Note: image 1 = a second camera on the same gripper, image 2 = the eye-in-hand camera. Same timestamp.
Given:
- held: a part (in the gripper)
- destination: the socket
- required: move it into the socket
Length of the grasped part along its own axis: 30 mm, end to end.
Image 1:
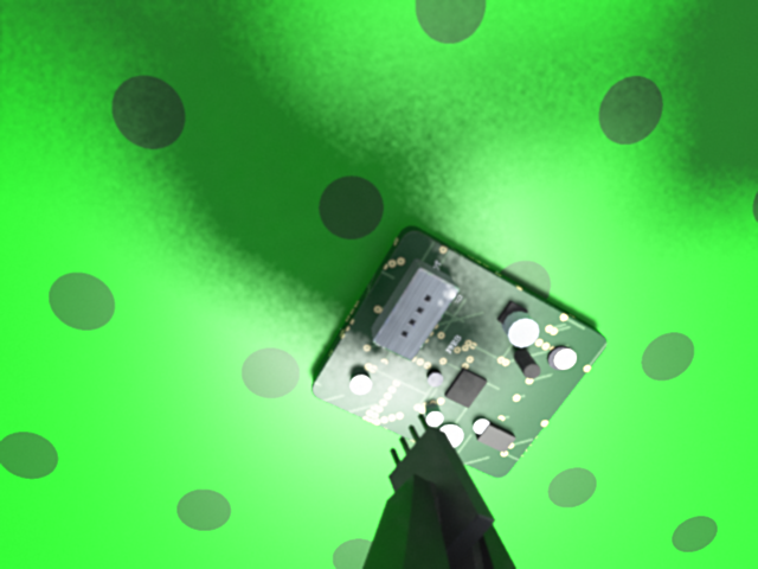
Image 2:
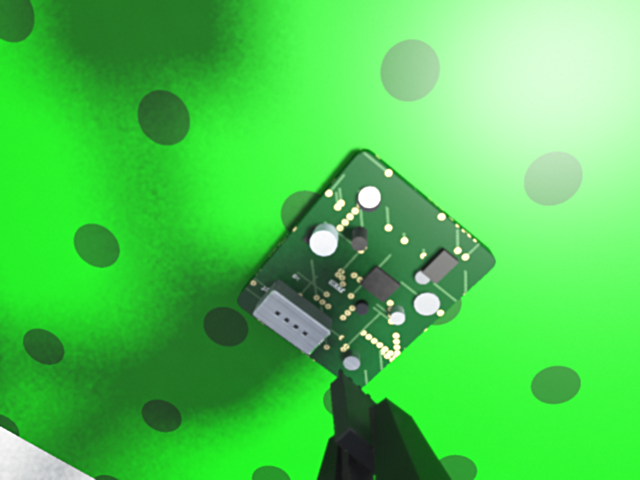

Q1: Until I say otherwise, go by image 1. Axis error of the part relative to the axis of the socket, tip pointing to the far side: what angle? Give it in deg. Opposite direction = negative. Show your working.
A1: If it were straight, the part would be seen about 37° from end-on
It's seen about 45° from end-on
Its tail end leans 45 - 37 = 8° to the far side, so its tip points to the near side
Answer: -8

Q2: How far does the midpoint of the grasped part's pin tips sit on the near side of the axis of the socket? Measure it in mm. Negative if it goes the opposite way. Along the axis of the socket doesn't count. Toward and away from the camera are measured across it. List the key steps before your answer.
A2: Image 1: tip at [406, 432], socket at [416, 316]
Image 2: tip at [354, 383], socket at [291, 324]
Let g be the gap along the axis, d the offset away from image 1's camera, and s the offset to the right in image 1
s ≈ -9.3 mm
In image 1 it looks 23.4 mm out along the axis: 0.43 g + 0.9 d + 0.07 s = 23.4
In image 2 it looks 10.2 mm out along the axis: 0.55 g - 0.33 d - 0.77 s = 10.2
Solving: g = 16.8 mm, d = 18.7 mm
Answer: -18.7

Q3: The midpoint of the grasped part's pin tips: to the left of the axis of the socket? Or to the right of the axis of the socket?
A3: left

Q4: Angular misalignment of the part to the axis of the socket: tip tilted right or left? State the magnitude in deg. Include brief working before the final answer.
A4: Tip at [406, 432]
30 mm back along its center line: [460, 545]
If it were straight, that would be at [429, 537]
The difference has a component of 27.1 px right
At about 5.74 px/mm, that's 27.1 / 5.74 = 4.7 mm
Its tail end leans asin(4.7 / 30) = 9° that way, so its tip points left
Answer: left, 9°

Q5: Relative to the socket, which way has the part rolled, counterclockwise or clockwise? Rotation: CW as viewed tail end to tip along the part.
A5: clockwise

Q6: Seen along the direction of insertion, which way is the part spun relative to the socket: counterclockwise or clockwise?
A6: It's spun clockwise.
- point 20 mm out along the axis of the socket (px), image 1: [430, 356]
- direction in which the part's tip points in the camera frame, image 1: [-0.27, -0.44, 0.86]
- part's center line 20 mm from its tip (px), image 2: [362, 427]
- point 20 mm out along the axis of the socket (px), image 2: [278, 364]
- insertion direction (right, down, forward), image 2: [0.11, -0.37, 0.92]
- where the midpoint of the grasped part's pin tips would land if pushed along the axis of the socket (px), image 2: [356, 347]
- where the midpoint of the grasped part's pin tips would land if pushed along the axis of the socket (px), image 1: [397, 392]
